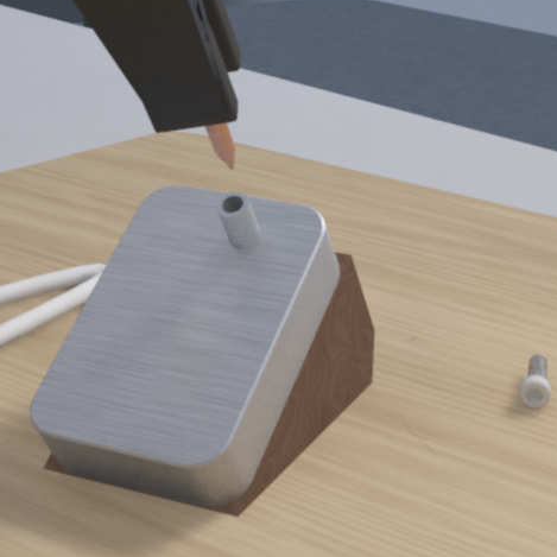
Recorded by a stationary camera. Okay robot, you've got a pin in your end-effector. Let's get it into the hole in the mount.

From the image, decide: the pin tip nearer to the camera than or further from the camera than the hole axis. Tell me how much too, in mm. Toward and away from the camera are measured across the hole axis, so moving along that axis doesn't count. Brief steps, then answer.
Tip at (232, 168), hole at (232, 204)
Gap along the axis ≈ 11.6 mm
Pushed straight in, it lands at (245, 202)
Its miss has a component of 3.3 px nearer to the camera
Scale that way ≈ 3.3 px/mm
Offset = 3.3 / 3.3 = 1.0 mm
Final answer: Nearer, 1.0 mm
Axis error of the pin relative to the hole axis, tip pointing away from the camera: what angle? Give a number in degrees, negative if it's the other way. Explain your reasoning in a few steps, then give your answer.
If it were straight, the pin would be seen about 44° from end-on
It's seen about 42° from end-on
Its back end leans 44 - 42 = 2° nearer to the camera, so its tip points further from the camera
Final answer: 2
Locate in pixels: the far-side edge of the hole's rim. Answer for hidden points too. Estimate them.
(229, 196)
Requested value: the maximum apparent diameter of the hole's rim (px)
22 px
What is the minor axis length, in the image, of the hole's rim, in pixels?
16 px
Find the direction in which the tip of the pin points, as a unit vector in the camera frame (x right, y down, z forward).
[0.15, 0.60, 0.78]
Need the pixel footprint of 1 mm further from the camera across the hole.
3.3
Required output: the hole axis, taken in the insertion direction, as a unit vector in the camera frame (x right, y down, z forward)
[0.17, 0.63, 0.76]
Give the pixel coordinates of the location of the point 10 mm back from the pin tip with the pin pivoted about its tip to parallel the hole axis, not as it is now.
(220, 137)
